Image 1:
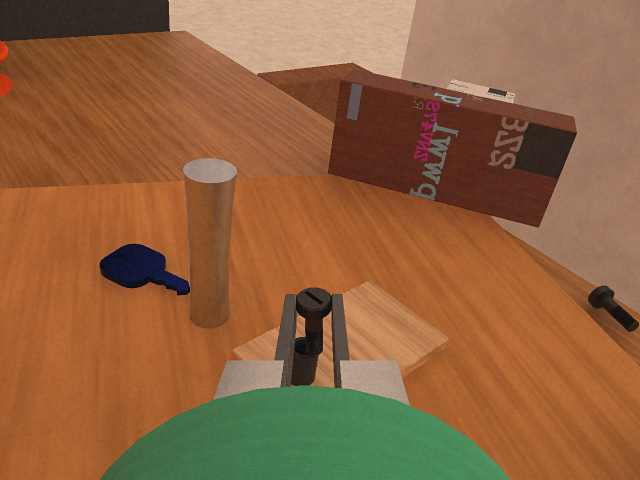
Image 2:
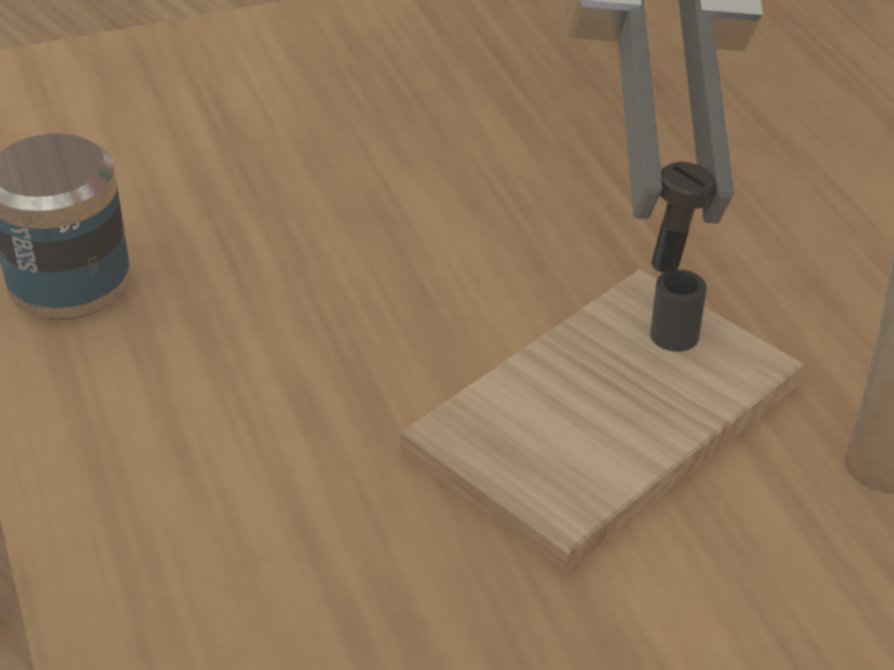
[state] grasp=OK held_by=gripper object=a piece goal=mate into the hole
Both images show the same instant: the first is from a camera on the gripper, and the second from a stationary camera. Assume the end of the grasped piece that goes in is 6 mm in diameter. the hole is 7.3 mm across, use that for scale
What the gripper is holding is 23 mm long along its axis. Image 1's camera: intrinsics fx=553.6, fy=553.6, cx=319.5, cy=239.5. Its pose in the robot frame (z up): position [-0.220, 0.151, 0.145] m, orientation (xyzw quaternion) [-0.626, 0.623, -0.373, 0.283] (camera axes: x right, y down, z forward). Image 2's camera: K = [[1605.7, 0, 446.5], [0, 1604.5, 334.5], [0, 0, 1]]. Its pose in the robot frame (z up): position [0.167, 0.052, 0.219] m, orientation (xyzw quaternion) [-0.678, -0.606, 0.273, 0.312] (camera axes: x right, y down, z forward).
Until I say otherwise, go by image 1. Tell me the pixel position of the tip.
(314, 349)
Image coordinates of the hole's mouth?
(304, 347)
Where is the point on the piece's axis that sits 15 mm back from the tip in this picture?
(314, 316)
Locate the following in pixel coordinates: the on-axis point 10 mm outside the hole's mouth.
(307, 325)
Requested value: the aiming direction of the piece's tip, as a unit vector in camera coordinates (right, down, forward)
[0.00, 0.82, 0.57]
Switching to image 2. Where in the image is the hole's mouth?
(681, 283)
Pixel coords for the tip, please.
(664, 266)
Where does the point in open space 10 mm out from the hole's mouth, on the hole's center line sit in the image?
(686, 245)
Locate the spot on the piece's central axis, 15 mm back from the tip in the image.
(680, 208)
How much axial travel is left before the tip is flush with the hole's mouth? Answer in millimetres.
2.3 mm
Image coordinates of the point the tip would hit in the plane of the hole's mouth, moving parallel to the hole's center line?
(663, 274)
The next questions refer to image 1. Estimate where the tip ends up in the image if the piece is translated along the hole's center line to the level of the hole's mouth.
(313, 354)
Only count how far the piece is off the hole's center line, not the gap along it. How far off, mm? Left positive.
-3.5 mm
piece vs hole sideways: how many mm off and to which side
3.5 mm, right
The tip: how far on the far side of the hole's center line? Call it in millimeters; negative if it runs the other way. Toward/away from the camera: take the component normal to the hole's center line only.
-2.9
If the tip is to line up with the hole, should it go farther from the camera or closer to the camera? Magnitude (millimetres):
2.9 mm farther
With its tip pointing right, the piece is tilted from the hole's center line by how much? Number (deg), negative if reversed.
+7
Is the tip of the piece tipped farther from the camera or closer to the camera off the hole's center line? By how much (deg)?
1° farther
